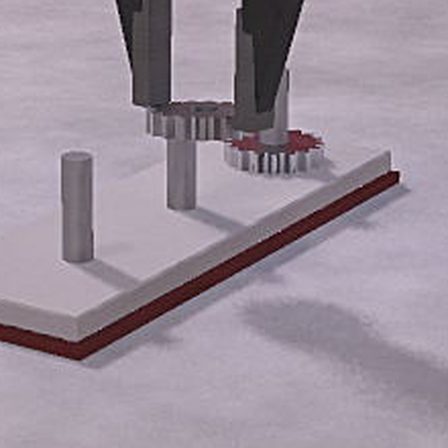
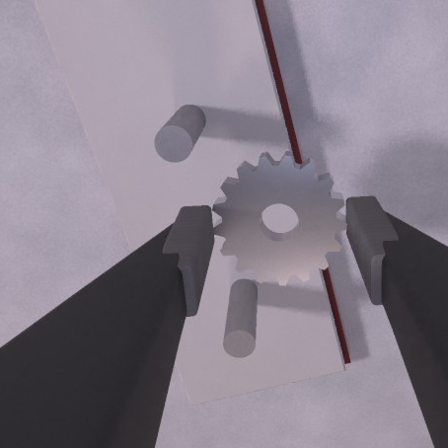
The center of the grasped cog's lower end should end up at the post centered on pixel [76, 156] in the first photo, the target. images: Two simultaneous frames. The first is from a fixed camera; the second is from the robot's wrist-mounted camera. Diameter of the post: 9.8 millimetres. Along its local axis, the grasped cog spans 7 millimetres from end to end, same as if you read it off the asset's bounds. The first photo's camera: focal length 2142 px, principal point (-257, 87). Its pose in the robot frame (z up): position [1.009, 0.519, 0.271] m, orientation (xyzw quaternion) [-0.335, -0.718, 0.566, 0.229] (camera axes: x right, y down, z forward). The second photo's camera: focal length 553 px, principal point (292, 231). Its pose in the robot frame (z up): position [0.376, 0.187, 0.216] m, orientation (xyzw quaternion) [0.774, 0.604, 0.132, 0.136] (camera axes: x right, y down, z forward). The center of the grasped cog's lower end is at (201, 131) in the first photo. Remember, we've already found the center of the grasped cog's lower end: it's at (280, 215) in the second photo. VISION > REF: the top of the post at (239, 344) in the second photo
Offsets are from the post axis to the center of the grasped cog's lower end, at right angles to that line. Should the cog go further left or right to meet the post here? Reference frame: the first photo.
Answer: left
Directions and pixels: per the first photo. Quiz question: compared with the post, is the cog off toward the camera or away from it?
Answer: Away from it
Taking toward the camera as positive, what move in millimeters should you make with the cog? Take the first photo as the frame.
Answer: 20 mm
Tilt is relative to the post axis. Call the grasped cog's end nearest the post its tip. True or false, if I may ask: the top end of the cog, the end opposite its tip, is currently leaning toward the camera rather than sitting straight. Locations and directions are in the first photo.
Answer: False
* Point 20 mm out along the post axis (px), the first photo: (75, 95)
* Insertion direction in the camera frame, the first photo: [0.05, 0.97, 0.25]
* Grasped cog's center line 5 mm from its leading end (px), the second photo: (279, 220)
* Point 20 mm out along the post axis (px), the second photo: (235, 385)
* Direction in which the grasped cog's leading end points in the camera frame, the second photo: [0.03, -0.30, 0.95]
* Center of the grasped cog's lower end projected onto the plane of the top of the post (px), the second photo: (280, 212)
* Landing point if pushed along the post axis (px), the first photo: (201, 138)
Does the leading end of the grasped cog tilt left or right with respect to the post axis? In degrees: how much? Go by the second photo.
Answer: 4° right
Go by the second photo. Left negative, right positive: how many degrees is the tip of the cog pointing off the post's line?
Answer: 4°
